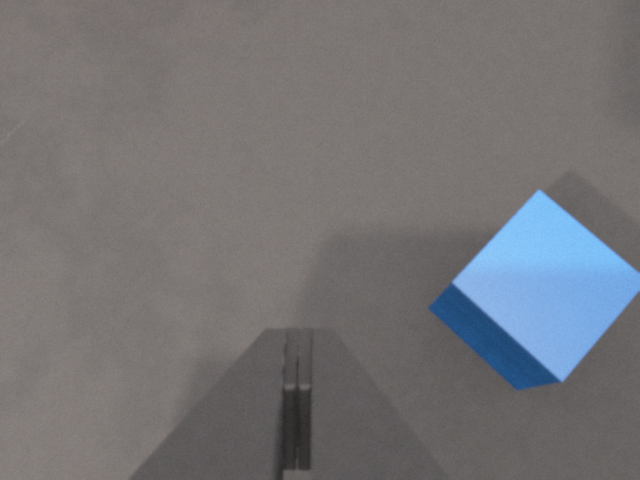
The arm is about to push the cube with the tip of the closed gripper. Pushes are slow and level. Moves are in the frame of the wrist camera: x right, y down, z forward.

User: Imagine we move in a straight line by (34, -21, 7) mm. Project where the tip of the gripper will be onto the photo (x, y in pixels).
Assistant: (489, 240)

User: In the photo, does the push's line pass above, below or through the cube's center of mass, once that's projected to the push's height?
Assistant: Above it

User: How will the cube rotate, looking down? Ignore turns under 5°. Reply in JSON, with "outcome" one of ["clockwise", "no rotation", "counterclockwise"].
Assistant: {"outcome": "clockwise"}
